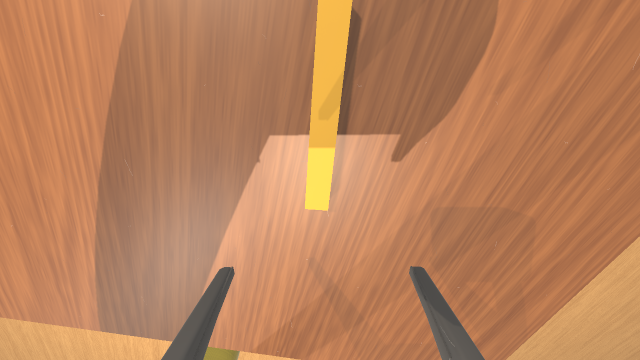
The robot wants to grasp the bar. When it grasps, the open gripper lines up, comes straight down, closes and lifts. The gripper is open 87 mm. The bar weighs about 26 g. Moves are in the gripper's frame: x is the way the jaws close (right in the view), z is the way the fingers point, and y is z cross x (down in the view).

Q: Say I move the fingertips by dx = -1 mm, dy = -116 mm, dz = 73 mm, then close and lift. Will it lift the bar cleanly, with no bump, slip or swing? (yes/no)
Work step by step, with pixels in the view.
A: Open fingertips: [238, 11] and [398, 9]
Their height above the table: 5 mm
Way in: clear.
The fingers overlap it by 8 mm from their tips.
Width at the pads: 17 mm
Once gripped, the pads press on it head-on.
Weight: about 26 g
Center of mass: [323, 121], 60 mm horizontally from the middle of where it's gripped
The pads can hold that.
Answer: yes

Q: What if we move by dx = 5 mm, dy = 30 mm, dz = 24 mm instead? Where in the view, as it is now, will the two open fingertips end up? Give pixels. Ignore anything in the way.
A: [261, 273] and [397, 273]

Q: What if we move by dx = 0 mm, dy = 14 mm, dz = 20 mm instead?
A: [248, 261] and [394, 260]
